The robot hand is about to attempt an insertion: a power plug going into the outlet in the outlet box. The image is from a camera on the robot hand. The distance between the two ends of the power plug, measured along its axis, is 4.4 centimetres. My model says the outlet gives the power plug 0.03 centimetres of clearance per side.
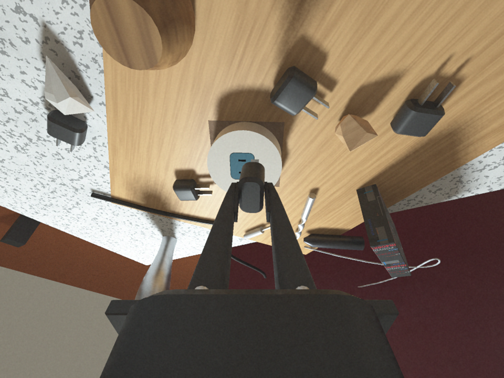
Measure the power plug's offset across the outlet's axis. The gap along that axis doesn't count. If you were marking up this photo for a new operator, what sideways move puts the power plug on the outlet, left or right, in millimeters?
Left, 10.9 mm

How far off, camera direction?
13.2 mm too close to the camera.
